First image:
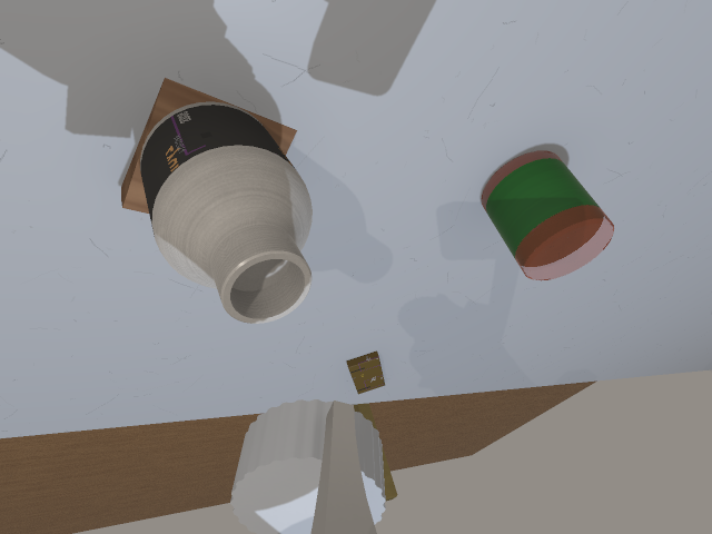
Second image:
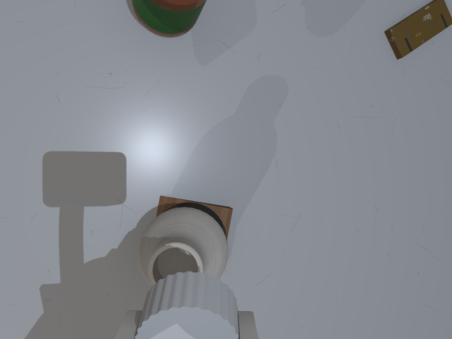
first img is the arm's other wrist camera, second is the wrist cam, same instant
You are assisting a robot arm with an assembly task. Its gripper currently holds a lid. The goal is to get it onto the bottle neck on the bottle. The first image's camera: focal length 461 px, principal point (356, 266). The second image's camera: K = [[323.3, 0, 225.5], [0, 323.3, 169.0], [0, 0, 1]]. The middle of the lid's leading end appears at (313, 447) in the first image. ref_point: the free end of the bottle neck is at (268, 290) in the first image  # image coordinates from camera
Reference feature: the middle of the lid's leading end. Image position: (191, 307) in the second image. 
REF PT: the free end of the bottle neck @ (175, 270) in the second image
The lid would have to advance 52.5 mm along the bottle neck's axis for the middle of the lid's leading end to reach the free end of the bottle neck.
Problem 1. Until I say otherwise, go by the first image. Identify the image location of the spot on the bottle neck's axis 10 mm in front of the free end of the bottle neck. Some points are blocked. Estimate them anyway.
(277, 309)
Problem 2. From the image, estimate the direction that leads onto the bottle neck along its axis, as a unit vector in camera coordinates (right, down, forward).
[-0.42, -0.59, 0.69]
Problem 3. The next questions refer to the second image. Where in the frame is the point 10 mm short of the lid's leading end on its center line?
(189, 328)
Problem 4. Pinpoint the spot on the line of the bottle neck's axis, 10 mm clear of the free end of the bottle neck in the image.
(172, 275)
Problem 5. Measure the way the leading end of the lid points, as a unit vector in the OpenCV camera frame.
[-0.01, -0.42, 0.91]
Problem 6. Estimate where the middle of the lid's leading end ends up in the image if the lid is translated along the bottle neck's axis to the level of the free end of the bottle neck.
(198, 269)
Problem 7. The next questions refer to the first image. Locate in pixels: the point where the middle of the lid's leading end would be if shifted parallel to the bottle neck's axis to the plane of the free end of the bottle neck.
(260, 319)
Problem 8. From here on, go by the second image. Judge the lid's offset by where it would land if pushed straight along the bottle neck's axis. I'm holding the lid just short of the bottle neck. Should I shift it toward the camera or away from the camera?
I should shift it away from the camera.
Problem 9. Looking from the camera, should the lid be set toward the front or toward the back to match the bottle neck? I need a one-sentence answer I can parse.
It should be set toward the back.
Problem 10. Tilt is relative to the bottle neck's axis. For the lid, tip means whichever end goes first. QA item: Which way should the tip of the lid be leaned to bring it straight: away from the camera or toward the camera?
The tip should be leaned 25° away from the camera.
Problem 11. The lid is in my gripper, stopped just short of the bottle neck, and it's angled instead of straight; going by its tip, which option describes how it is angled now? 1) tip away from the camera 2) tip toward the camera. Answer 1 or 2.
2
